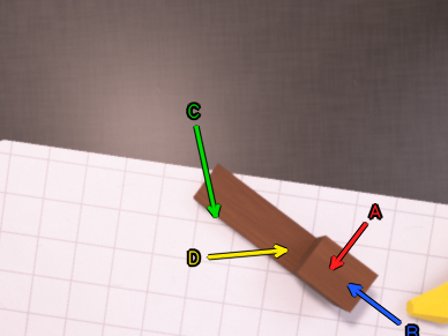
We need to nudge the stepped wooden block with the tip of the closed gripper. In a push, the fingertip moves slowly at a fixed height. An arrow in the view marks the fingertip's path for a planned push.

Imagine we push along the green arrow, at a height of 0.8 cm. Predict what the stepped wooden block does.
It slides, and turns counterclockwise by about 15° (seen from above).
